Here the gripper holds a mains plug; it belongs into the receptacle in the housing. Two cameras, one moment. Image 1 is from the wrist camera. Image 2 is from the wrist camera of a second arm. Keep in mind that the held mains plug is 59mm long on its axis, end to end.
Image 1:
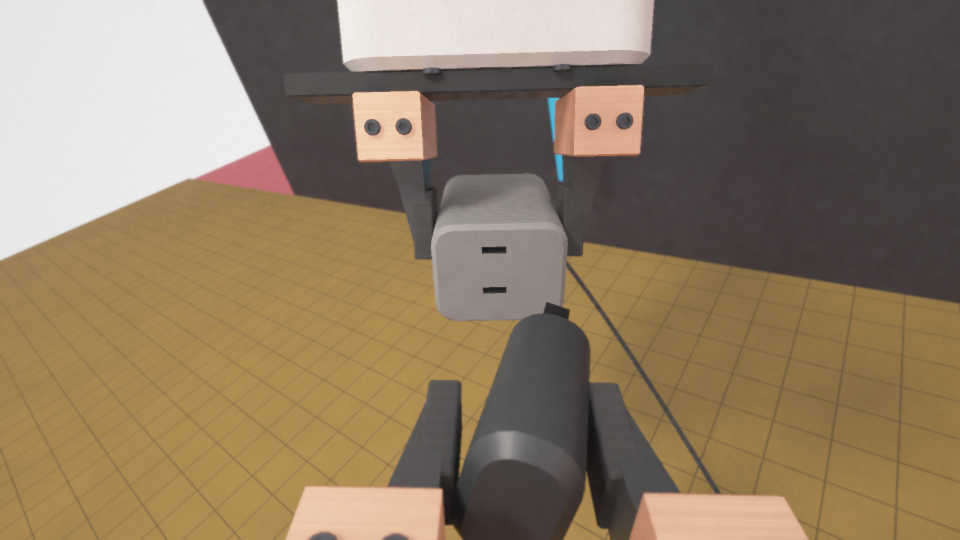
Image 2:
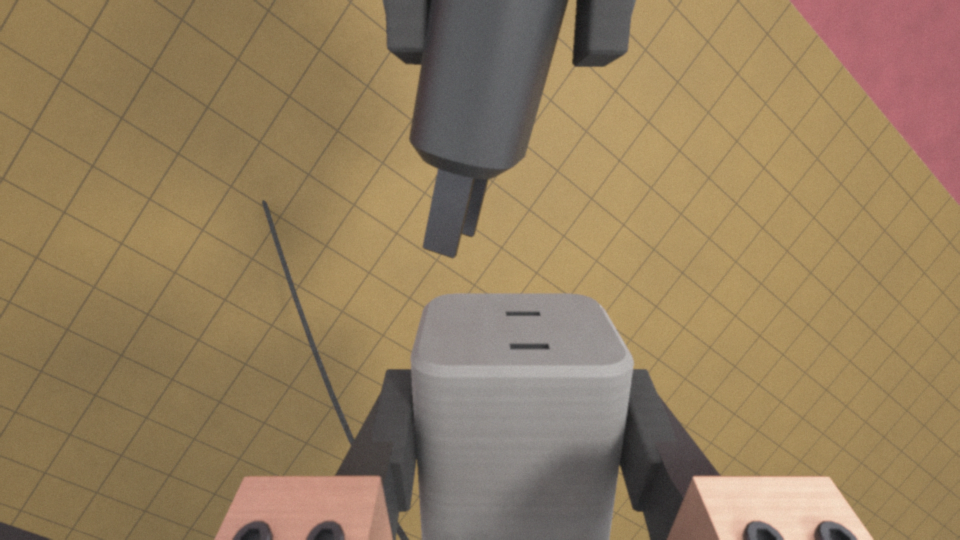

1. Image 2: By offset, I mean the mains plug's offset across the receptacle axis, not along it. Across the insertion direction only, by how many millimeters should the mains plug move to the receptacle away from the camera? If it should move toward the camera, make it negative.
-10.2 mm

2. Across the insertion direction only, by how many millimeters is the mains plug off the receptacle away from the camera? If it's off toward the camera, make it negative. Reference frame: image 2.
+10.2 mm

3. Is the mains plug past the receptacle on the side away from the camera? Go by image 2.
Yes

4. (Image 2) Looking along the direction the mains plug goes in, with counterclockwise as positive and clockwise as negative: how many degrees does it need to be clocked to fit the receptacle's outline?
15°

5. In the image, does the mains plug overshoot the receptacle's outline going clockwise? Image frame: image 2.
Yes.

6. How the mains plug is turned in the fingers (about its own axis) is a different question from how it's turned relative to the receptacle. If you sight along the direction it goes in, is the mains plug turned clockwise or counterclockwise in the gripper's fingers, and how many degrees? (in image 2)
Clockwise, 13 degrees

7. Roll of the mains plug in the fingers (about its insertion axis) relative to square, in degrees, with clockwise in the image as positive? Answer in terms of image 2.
13°

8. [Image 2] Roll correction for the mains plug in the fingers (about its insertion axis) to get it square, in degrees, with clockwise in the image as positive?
-13°

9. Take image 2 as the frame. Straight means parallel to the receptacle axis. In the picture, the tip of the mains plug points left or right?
left

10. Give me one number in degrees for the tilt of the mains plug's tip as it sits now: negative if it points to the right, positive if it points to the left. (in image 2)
+13°

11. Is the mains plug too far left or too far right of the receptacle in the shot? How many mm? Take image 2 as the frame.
Left, 14.6 mm

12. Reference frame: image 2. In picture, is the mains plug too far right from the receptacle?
No

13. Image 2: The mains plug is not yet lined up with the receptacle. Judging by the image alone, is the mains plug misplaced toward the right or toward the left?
Toward the left

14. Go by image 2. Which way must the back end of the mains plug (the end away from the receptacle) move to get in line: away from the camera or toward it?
Away from the camera

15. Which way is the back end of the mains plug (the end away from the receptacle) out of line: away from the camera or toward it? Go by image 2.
Toward it

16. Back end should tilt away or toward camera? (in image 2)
away
